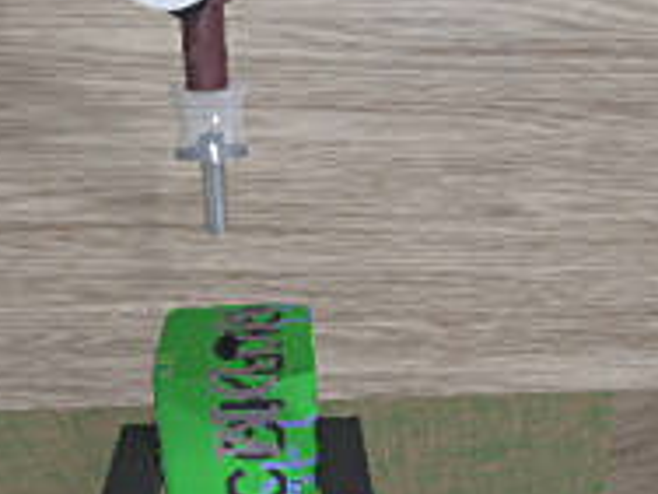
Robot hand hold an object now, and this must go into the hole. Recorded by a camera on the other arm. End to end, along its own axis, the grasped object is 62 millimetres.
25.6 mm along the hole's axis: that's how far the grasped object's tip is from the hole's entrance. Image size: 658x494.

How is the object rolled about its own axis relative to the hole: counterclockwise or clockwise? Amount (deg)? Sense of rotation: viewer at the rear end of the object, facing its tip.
Unclear from this view: somewhere between 9 degrees clockwise and 22 degrees counterclockwise. A closer look or another angle would help.
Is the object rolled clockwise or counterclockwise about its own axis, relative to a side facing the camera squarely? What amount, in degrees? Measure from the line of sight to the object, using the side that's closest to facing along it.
Can't tell exactly from this view: probably between 22 degrees clockwise and 9 degrees counterclockwise. I'd look again from closer, or from another side.
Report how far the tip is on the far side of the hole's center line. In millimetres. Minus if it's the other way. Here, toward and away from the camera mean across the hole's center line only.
0.0
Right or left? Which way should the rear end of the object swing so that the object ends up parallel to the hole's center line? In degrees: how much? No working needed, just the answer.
0 degrees
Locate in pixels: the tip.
[217, 228]
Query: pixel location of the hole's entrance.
[226, 346]
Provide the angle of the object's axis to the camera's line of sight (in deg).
71
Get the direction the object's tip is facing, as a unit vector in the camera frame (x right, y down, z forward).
[0.04, 0.90, 0.44]
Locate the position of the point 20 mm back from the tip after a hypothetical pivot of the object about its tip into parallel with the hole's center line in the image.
[210, 124]
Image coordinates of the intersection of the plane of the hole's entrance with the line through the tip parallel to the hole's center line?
[226, 346]
